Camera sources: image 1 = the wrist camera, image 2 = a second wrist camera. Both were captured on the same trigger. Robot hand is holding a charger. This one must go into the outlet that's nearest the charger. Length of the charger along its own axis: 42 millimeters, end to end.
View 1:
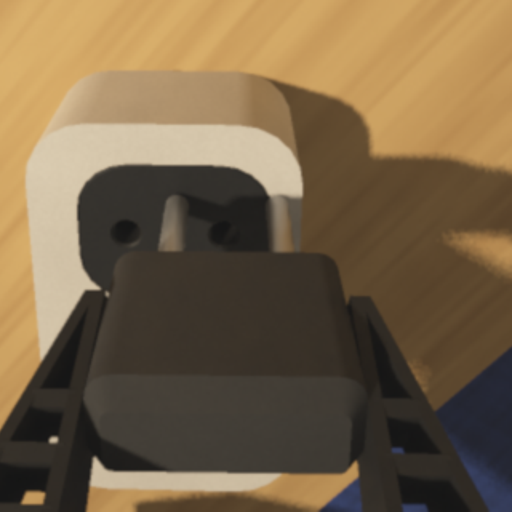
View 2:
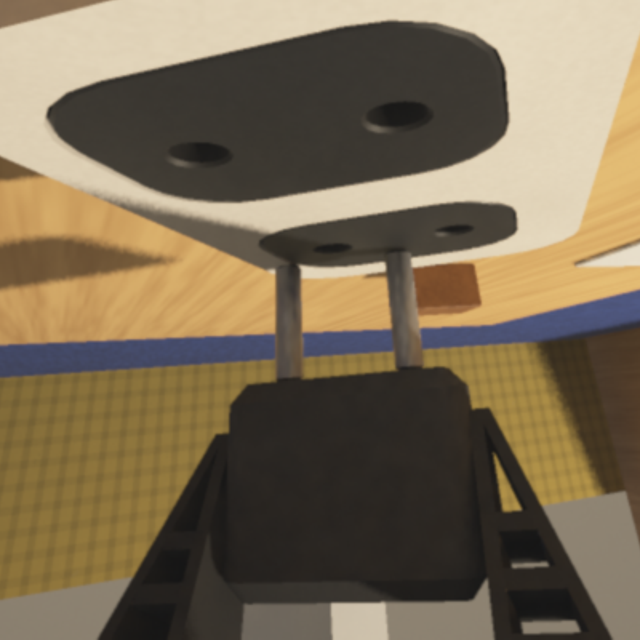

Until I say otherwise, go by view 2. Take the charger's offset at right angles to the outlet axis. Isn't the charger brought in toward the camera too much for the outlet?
No
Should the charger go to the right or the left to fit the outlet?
It should go to the right.
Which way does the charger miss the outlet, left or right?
left
